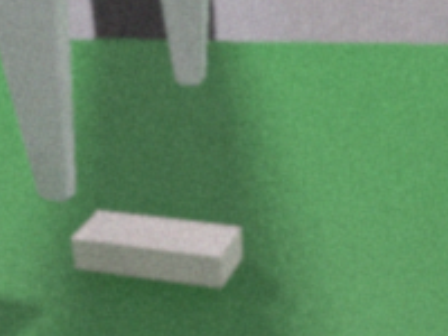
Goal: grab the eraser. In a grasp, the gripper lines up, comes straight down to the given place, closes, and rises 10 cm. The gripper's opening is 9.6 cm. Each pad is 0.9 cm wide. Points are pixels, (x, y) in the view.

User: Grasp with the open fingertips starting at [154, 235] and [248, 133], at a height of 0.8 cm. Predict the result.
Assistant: A finger hits the eraser on the way in.
